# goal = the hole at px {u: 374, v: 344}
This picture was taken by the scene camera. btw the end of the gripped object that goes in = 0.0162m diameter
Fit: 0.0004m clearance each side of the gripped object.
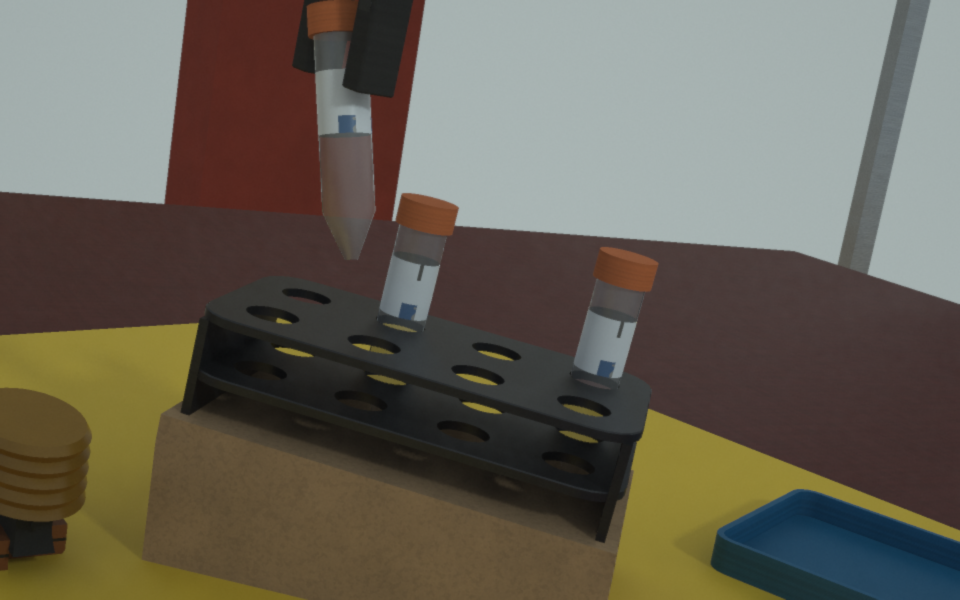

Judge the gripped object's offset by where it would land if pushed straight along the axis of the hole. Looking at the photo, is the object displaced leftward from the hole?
Yes
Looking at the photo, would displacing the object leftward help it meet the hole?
No
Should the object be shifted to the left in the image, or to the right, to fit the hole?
It should be shifted to the right.
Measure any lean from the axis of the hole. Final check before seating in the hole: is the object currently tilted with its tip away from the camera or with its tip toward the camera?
It is tilted with its tip 11° toward the camera.
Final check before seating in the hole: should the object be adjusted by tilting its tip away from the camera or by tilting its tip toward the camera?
It should be adjusted by tilting its tip 11° away from the camera.
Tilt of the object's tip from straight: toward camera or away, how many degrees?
Toward, 11°
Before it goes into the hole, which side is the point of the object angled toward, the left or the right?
It's angled toward the right.
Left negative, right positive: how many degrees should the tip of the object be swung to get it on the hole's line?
-16°
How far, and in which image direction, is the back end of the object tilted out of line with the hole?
16° to the left
